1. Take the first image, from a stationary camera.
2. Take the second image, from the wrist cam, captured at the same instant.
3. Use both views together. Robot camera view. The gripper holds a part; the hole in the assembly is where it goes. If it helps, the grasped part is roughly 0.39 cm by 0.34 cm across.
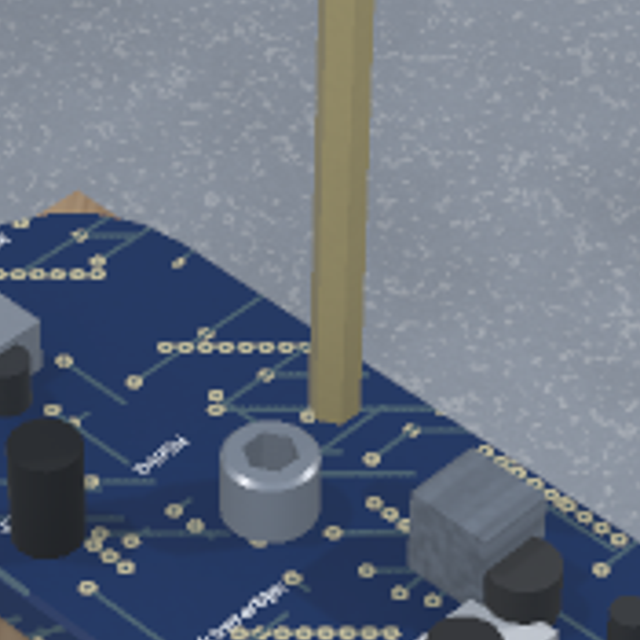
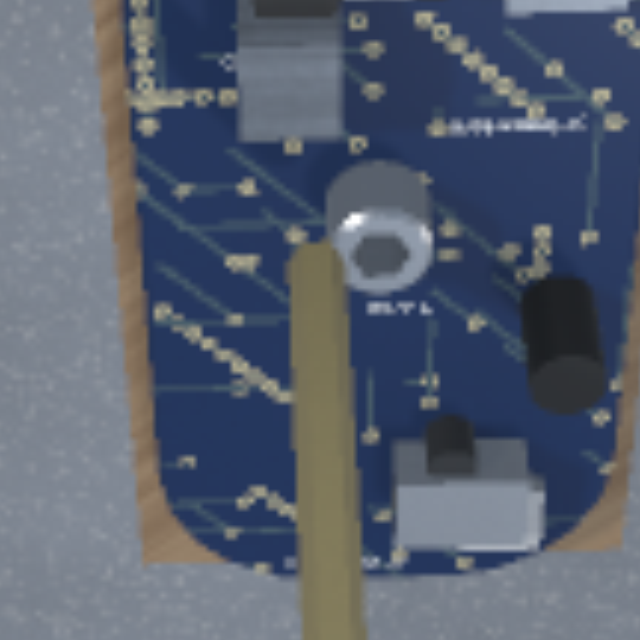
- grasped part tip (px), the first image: (334, 409)
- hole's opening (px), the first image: (270, 451)
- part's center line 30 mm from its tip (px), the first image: (343, 85)
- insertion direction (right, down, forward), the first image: [-0.03, 0.77, 0.64]
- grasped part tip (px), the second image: (316, 258)
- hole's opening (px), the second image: (380, 255)
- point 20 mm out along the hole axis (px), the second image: (395, 456)
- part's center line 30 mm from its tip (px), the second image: (331, 578)
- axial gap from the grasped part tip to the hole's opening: 2.6 mm
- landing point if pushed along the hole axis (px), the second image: (315, 234)
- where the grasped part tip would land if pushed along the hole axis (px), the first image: (333, 435)
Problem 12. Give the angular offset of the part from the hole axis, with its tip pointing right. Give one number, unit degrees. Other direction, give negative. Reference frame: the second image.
0
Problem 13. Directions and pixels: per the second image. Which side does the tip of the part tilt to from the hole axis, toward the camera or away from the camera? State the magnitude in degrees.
0°
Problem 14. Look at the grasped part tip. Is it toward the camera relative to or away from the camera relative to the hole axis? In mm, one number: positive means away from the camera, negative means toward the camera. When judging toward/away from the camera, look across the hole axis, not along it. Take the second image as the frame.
-2.3
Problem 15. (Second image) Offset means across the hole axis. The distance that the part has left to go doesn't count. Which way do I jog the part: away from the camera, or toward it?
away
